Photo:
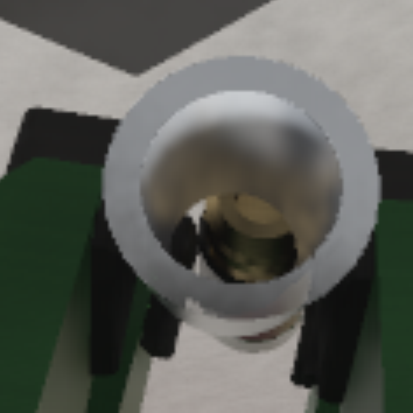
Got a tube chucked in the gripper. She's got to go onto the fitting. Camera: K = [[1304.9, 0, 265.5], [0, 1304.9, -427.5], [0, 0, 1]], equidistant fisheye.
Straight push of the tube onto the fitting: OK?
No. Tilt the tube's rear end 10.7° further from the camera, pivoting on its leading end. Move the tube 2.5 mm to the right and 7.1 mm further from the camera. Then push it straight on.
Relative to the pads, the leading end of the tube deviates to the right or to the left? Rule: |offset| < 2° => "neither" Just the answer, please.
neither
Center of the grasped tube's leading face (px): (233, 253)
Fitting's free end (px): (263, 196)
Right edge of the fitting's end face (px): (309, 198)
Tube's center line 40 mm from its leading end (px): (239, 202)
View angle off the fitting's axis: 18.3°
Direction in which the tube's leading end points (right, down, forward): [-0.03, 0.57, 0.82]
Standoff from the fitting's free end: 3.1 mm
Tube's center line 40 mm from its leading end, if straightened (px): (238, 95)
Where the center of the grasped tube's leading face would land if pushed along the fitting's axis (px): (232, 262)
